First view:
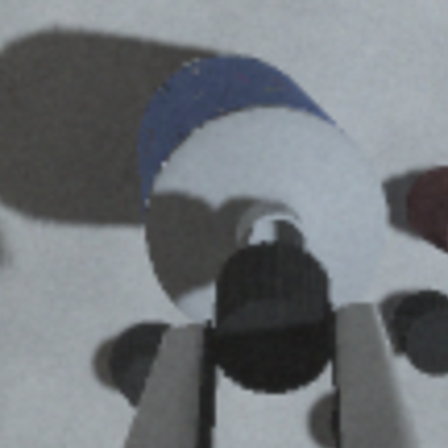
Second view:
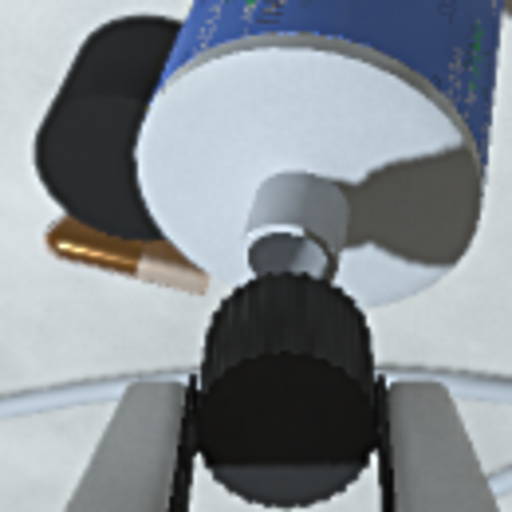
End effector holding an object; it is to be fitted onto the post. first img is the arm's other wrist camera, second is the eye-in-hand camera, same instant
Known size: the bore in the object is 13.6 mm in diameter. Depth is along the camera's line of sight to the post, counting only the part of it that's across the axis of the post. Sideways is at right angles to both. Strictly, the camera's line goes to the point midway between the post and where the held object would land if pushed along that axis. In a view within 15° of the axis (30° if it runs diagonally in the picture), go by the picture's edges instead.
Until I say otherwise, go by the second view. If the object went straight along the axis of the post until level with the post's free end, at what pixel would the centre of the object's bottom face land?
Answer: [311, 250]
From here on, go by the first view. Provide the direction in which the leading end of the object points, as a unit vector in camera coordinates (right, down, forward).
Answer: [0.00, -0.56, 0.83]
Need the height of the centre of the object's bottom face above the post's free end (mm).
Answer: 14.1 mm
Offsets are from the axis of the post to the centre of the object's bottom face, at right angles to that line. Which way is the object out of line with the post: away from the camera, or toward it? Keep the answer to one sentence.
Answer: It is out of line away from the camera.
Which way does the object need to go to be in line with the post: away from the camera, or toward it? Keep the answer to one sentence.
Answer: It needs to go toward the camera.
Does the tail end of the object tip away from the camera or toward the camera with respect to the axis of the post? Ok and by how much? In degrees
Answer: Away, 15 degrees
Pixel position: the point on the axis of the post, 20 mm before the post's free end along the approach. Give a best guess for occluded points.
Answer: [292, 281]
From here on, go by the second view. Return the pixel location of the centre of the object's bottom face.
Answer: [288, 345]
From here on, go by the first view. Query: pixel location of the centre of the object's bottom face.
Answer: [272, 288]
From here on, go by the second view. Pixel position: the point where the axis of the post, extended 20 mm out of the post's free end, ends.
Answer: [252, 400]
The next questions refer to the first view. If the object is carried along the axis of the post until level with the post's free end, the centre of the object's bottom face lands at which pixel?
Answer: [262, 263]
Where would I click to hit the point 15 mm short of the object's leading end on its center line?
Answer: [272, 347]
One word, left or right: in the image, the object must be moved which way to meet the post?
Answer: right
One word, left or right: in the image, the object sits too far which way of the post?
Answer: left
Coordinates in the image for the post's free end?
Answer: [276, 247]
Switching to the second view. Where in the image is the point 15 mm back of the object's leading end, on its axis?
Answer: [285, 430]
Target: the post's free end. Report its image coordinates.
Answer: [287, 262]
